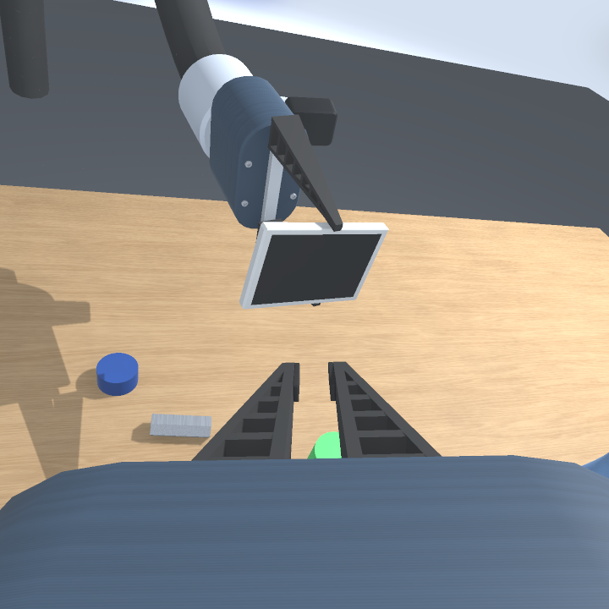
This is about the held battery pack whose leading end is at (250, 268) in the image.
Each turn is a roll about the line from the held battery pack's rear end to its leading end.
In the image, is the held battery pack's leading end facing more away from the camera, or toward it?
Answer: Toward

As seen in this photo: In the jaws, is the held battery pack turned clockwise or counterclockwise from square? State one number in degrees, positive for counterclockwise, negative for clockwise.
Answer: 5

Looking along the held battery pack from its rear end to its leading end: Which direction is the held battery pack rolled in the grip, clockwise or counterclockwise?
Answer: Clockwise
